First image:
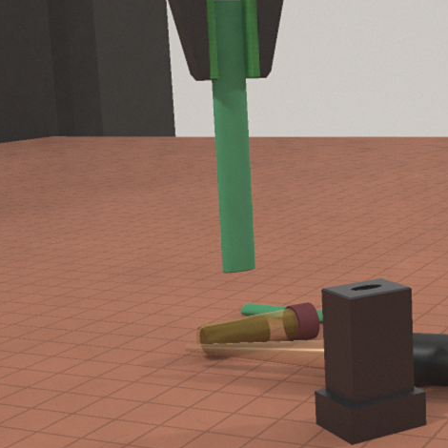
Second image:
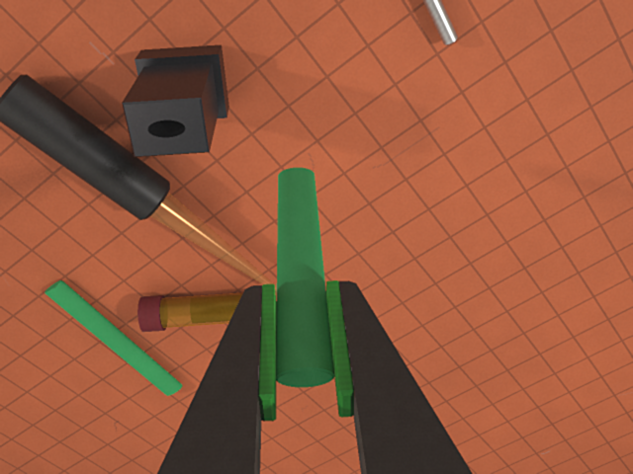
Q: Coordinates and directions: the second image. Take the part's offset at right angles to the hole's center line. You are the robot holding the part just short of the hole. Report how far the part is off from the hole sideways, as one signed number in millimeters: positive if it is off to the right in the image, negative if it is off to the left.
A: +30.2 mm
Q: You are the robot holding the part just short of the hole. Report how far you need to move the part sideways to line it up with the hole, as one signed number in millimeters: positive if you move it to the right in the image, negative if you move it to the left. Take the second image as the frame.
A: -30.2 mm
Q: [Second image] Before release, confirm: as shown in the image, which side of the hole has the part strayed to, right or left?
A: Right
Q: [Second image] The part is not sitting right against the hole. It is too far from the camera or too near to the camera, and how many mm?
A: Too far from the camera, by 2.6 mm.
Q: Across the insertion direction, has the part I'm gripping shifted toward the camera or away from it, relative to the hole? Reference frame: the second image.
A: It has shifted away from the camera.
